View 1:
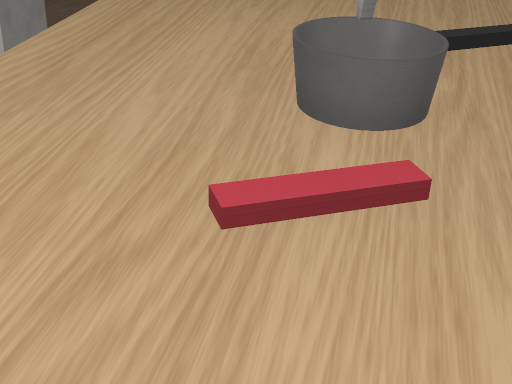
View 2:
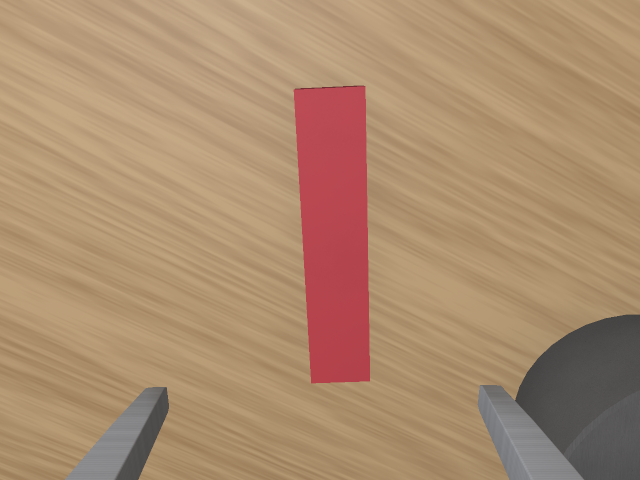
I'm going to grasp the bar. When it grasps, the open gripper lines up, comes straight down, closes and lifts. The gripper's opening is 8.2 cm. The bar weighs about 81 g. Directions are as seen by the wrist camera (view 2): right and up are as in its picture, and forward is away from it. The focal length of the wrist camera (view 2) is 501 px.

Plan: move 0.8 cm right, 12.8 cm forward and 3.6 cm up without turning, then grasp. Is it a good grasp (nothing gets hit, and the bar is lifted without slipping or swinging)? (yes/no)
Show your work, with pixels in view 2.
Open fingertips: (257, 250) and (415, 248)
Their height above the table: 1.3 cm
Way in: clear.
The fingers overlap it by 0.4 cm from their tips.
Width at the pads: 3.2 cm
Once gripped, the pads press on it head-on.
Weight: about 81 g
Center of mass: (335, 244), 0.1 cm horizontally from the middle of where it's gripped
The pads can hold that.
Answer: yes

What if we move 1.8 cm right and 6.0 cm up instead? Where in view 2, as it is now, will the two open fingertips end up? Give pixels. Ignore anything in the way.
(234, 172) and (545, 168)

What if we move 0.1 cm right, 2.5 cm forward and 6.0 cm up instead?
(194, 180) and (456, 177)
